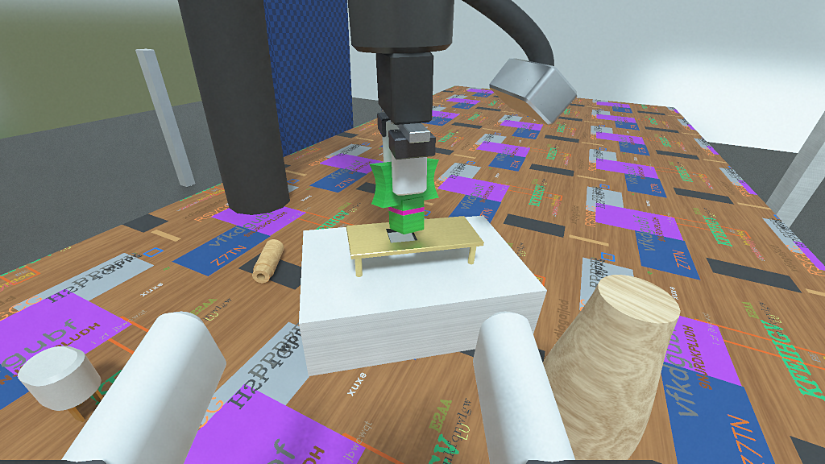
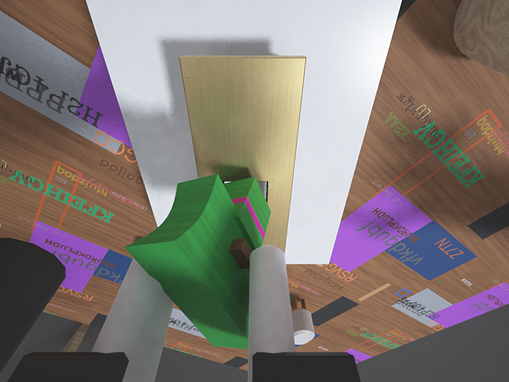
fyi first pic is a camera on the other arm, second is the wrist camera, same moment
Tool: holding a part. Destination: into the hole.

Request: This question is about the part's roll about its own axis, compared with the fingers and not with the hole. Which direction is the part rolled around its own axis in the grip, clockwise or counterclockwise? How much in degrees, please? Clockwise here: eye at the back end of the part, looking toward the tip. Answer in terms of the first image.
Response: 22° counterclockwise
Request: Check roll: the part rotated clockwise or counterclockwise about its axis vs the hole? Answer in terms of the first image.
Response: counterclockwise
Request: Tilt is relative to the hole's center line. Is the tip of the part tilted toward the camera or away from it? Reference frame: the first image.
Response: toward
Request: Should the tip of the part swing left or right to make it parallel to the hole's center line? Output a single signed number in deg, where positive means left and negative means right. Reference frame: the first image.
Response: +3
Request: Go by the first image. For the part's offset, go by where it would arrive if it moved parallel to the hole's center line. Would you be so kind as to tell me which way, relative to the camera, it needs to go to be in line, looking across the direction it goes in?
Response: Toward the camera
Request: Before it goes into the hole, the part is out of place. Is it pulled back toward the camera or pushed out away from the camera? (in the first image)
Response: Pushed out
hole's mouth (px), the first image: [401, 234]
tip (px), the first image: [406, 229]
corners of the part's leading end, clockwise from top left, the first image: [390, 228], [409, 224], [423, 229], [403, 234]
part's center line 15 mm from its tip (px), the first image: [406, 210]
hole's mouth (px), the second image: [245, 199]
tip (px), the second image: [244, 197]
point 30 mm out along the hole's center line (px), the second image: [243, 250]
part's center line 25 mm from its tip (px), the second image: [226, 238]
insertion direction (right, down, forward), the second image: [0.00, -0.59, 0.80]
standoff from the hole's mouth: 4 mm
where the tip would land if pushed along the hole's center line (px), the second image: [244, 192]
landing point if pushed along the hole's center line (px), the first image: [406, 233]
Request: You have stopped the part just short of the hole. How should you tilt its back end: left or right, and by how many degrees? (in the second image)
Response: Right, 13°
